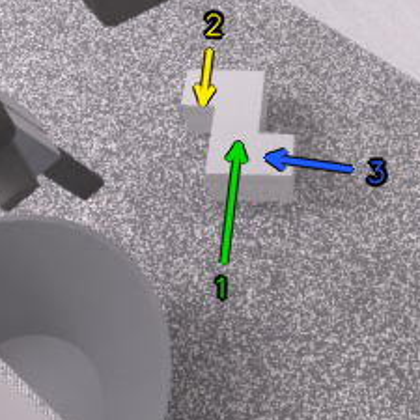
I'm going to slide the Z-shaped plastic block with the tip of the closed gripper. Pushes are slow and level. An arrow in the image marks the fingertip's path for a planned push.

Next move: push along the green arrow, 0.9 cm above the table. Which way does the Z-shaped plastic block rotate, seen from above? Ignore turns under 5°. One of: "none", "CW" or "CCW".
none

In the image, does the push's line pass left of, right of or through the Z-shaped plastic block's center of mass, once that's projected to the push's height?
Through it

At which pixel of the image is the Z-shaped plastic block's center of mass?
(238, 133)

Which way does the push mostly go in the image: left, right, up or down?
up
